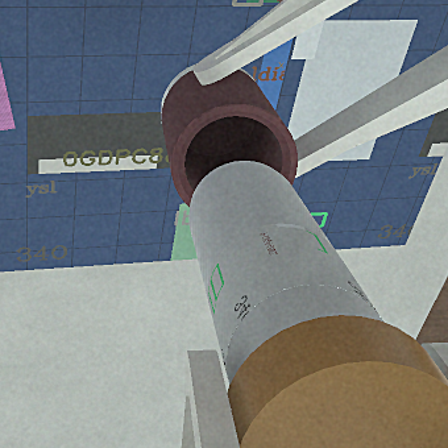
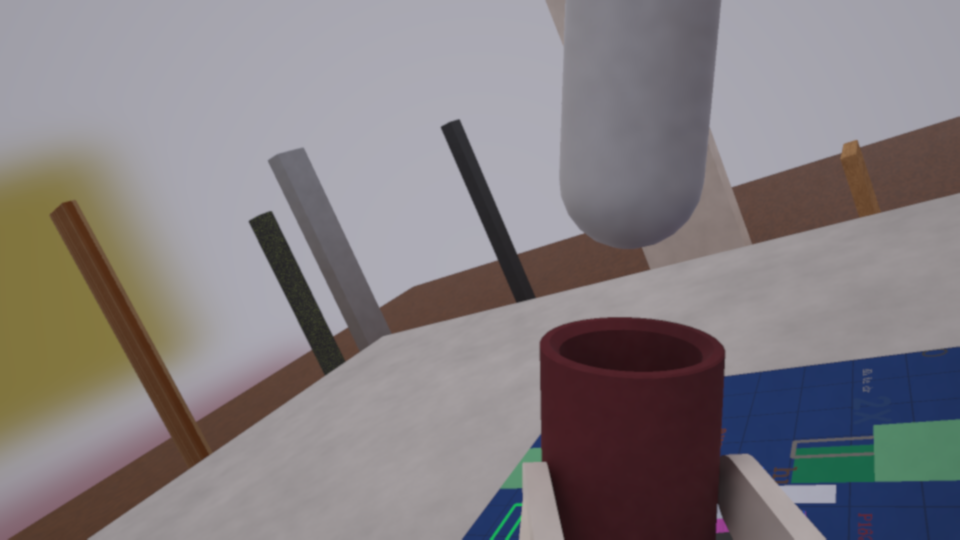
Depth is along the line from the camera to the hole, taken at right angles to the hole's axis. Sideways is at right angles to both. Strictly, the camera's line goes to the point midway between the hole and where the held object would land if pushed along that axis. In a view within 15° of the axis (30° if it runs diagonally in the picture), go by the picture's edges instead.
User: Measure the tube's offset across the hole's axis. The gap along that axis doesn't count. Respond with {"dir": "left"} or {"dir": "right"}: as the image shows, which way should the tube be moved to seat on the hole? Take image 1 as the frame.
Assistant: {"dir": "right"}
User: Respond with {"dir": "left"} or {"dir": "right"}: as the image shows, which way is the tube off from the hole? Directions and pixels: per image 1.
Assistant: {"dir": "left"}
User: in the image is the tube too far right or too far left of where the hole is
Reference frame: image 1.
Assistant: too far left
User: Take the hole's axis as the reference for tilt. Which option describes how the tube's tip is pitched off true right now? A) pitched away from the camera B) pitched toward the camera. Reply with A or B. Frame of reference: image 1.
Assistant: A
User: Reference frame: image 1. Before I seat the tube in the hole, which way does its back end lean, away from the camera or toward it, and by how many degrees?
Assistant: Toward the camera, by 3 degrees.
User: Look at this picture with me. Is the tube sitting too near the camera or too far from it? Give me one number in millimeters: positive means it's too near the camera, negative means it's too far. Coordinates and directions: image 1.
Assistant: -0.7 mm
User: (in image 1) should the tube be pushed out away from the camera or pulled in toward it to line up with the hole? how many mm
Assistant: pulled in toward the camera, 0.7 mm
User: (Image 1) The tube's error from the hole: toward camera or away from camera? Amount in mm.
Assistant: Away from camera, 0.7 mm.
